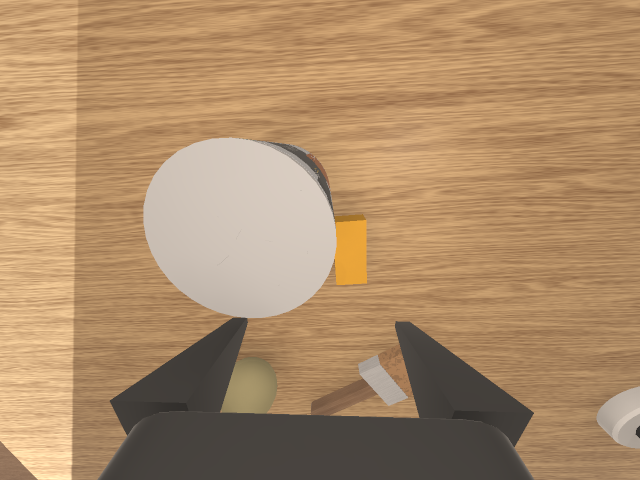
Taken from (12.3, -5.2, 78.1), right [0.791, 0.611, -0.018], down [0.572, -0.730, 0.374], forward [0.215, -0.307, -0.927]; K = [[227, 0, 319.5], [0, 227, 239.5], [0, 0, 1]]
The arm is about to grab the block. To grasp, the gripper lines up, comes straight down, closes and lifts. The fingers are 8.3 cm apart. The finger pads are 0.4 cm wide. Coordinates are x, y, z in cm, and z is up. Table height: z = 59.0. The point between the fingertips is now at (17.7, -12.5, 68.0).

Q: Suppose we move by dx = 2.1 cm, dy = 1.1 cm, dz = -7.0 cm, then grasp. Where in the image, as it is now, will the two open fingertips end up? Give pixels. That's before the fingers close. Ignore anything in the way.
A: (301, 266) and (398, 268)

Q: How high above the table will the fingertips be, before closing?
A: 2.0 cm

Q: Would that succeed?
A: No
